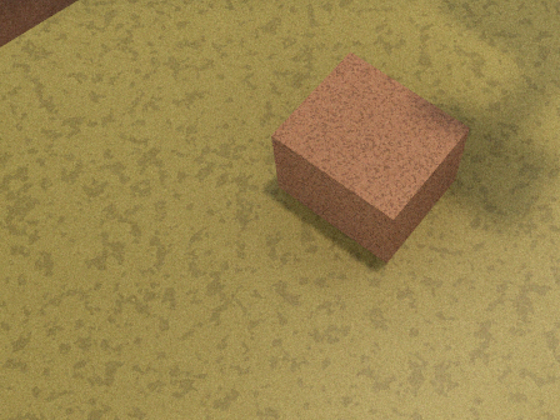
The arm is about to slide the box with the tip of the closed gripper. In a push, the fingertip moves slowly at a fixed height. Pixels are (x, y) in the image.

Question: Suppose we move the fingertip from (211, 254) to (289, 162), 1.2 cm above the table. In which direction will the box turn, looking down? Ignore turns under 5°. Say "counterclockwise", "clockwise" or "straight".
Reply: clockwise
